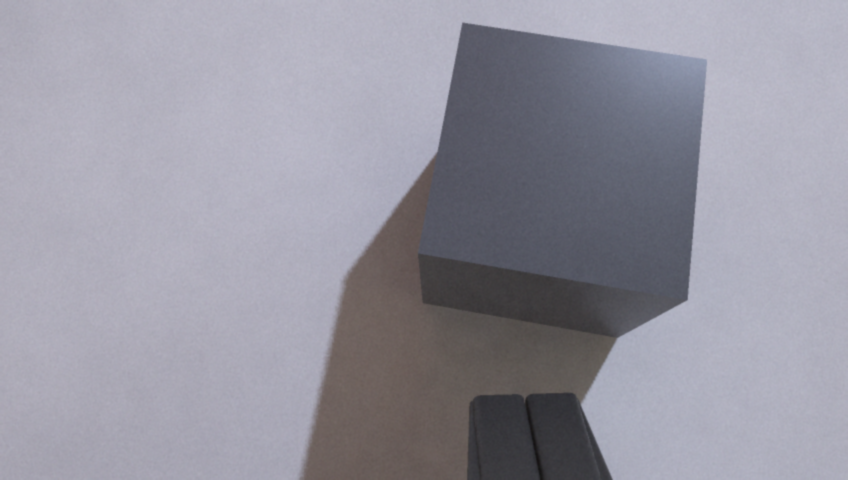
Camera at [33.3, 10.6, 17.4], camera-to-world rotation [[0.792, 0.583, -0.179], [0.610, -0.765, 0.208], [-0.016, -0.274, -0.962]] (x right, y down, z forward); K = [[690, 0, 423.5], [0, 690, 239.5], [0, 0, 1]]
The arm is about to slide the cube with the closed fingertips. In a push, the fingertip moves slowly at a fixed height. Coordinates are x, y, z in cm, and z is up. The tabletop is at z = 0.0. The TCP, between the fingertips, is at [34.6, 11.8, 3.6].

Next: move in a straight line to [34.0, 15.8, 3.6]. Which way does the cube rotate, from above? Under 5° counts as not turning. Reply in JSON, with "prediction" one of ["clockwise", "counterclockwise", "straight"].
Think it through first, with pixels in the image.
The push goes from [522, 425] to [611, 247].
In the image, it goes mostly up.
The center of mass is at [547, 195]. Projected to the push's height, it's at [555, 178].
The push's line passes right of the center of mass.
Pushing up, right of the center of mass, turns it counterclockwise.
Answer: {"prediction": "counterclockwise"}

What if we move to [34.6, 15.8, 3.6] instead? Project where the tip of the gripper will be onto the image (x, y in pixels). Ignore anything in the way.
[637, 263]

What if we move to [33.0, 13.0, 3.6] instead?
[493, 324]
